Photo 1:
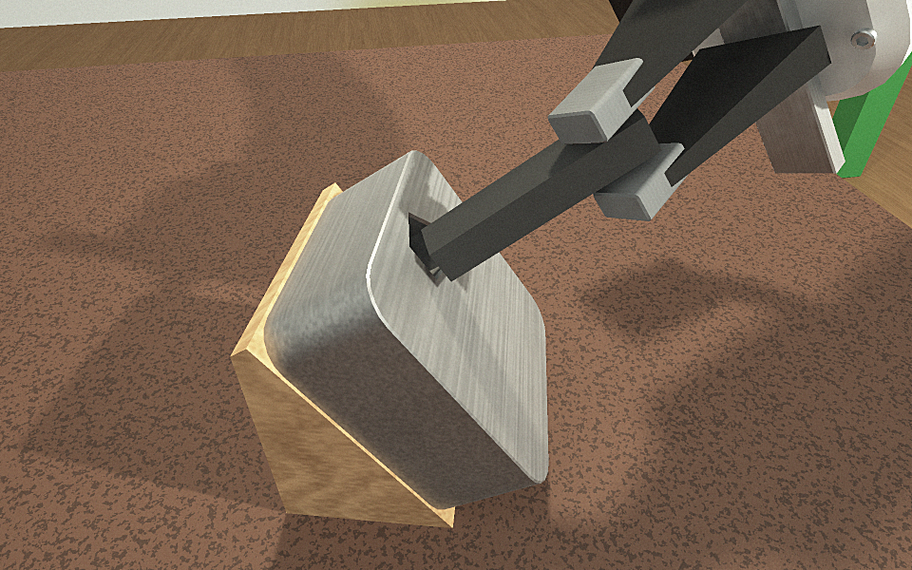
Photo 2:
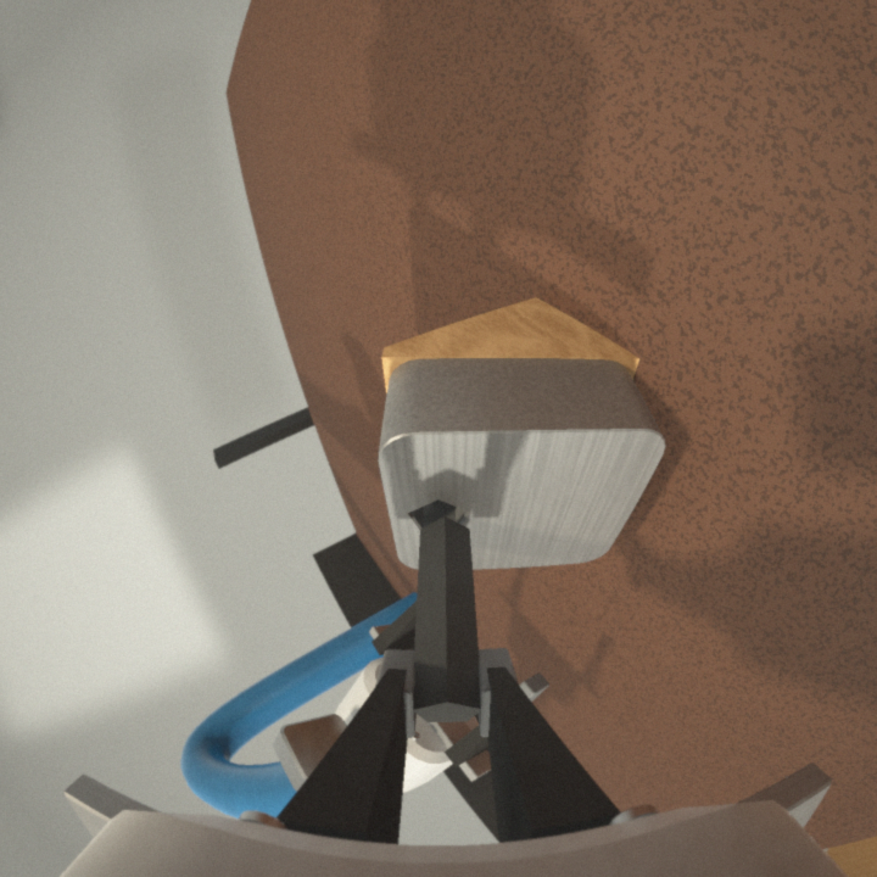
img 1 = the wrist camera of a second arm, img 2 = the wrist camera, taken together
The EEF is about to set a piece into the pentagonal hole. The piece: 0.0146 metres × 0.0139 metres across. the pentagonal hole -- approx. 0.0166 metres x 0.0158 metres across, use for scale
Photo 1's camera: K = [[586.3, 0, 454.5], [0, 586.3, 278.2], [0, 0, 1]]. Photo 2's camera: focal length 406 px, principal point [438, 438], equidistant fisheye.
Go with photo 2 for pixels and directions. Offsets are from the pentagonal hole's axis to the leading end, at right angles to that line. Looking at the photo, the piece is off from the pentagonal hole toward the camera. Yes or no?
No
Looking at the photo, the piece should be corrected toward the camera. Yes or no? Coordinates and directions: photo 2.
Yes
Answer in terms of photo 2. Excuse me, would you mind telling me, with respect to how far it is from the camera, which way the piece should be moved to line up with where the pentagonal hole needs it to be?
Nearer the camera
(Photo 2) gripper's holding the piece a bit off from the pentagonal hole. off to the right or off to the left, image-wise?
to the right
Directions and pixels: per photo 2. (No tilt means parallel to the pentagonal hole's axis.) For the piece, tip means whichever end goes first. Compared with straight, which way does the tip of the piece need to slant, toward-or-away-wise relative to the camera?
Toward the camera
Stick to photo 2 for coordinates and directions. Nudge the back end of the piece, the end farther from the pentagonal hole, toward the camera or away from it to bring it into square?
Away from it
